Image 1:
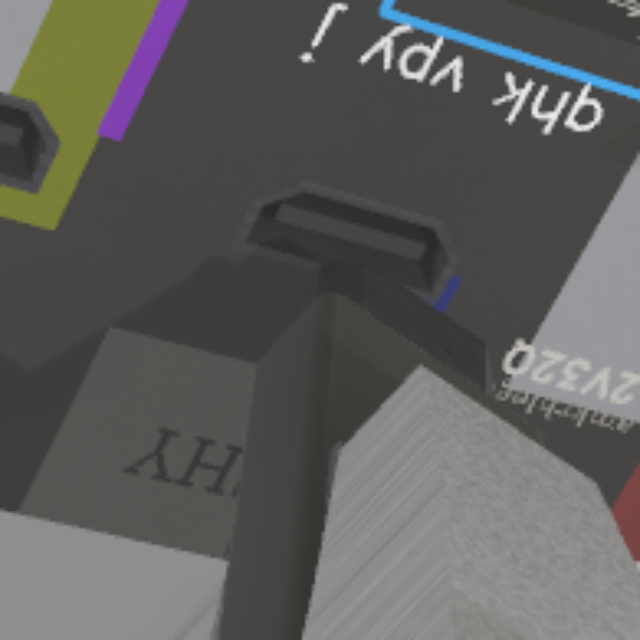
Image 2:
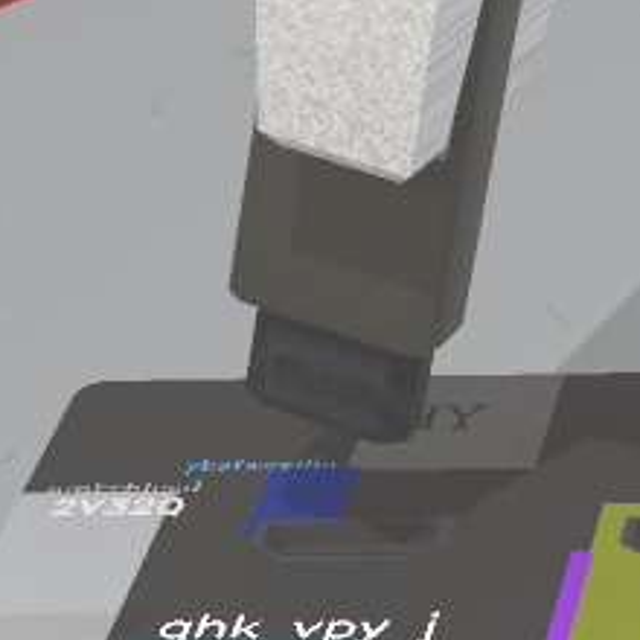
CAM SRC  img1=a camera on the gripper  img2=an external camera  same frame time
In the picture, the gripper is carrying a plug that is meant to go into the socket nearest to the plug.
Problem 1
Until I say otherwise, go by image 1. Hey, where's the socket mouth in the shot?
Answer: [354, 238]

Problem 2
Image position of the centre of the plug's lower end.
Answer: [404, 322]

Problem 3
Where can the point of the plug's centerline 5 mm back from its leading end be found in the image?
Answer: [401, 364]

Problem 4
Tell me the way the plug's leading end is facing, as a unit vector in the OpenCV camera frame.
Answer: [0.00, -0.46, 0.89]

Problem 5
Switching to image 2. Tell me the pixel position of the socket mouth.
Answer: [349, 539]

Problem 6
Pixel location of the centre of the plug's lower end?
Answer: [327, 414]

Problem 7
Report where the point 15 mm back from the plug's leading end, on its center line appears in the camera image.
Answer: [356, 242]

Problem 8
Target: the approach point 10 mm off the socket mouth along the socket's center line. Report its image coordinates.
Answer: [334, 428]

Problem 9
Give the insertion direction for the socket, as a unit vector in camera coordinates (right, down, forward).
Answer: [0.11, 0.90, 0.41]

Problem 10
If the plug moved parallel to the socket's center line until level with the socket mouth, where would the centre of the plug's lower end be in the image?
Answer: [345, 548]

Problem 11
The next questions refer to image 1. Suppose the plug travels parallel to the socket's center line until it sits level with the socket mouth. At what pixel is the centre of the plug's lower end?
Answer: [363, 221]

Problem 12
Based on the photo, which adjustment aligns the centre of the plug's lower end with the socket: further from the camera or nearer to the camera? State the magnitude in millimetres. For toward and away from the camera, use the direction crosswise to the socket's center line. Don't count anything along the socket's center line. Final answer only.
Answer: Further, 1.0 mm

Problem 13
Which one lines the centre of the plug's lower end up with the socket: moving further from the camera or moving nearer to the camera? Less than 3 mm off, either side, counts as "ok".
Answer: ok

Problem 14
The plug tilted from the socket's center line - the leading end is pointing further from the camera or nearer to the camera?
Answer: Further

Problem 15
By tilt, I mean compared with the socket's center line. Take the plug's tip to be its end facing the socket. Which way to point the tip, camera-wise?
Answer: Toward the camera.

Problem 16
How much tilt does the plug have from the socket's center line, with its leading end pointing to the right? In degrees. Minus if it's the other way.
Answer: 13

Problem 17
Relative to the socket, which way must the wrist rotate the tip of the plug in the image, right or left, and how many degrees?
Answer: Left, 13 degrees

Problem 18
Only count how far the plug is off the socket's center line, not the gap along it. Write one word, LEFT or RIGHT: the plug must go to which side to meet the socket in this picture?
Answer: LEFT

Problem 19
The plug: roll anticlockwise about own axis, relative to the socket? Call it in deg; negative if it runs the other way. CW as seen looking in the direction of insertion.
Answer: -12

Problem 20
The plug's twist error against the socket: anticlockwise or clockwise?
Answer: The twist error is clockwise.
